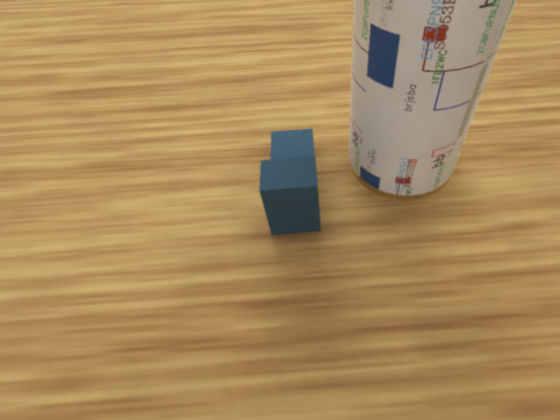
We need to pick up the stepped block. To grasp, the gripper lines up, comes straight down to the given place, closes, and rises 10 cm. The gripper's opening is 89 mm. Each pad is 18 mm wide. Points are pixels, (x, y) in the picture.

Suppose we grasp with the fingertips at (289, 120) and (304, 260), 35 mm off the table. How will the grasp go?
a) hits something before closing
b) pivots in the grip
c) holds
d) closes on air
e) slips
c
